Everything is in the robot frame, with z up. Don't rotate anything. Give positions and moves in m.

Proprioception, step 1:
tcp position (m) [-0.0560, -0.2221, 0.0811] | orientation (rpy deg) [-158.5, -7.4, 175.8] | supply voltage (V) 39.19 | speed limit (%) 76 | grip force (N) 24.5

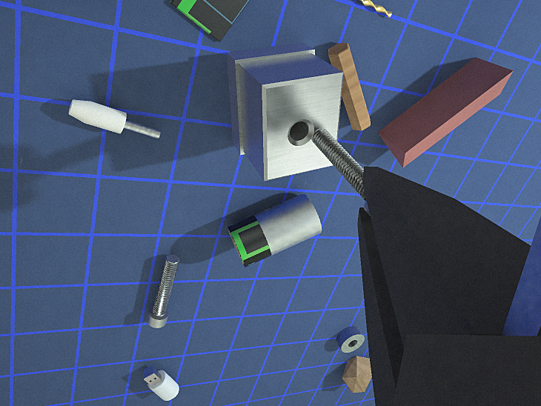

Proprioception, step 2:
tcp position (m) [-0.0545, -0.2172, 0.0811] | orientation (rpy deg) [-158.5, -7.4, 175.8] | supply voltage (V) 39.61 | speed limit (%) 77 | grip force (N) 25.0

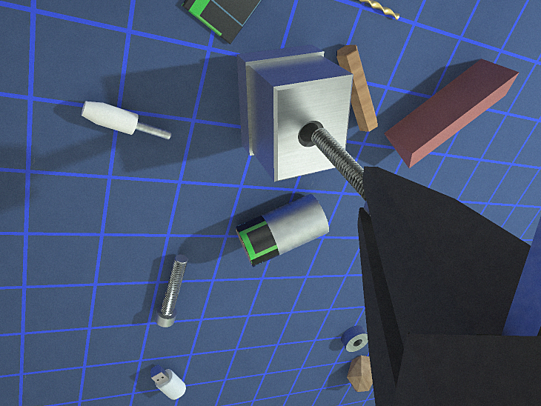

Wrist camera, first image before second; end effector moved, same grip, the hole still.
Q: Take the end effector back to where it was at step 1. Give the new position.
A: [-0.0560, -0.2221, 0.0811]

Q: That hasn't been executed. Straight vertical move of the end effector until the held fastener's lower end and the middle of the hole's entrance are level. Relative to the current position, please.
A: [0.0000, 0.0000, -0.0009]

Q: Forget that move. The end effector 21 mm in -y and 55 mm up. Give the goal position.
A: [-0.0545, -0.2382, 0.1361]
